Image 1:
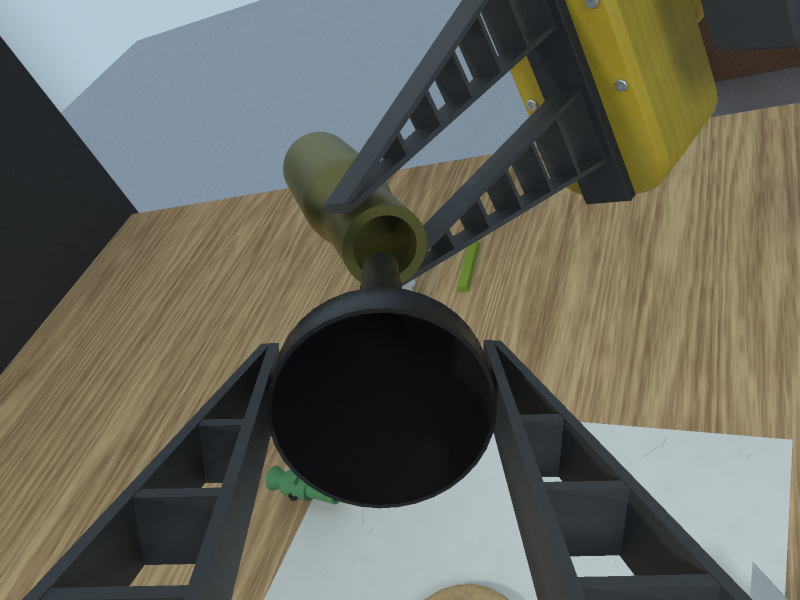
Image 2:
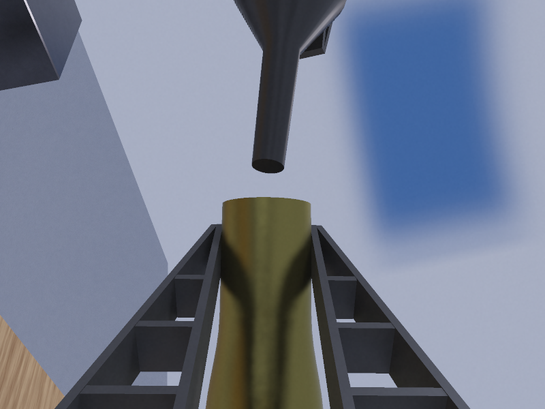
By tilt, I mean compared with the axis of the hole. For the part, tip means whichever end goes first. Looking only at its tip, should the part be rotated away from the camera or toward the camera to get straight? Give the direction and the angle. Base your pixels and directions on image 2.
Away from the camera, 12°
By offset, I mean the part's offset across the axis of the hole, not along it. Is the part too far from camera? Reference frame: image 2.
Yes
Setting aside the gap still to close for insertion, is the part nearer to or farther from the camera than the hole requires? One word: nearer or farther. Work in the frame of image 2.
farther
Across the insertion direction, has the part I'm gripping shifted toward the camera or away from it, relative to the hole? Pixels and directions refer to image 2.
It has shifted away from the camera.
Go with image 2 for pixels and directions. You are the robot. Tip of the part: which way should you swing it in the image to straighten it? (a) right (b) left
a
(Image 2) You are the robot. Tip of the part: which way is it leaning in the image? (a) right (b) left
b
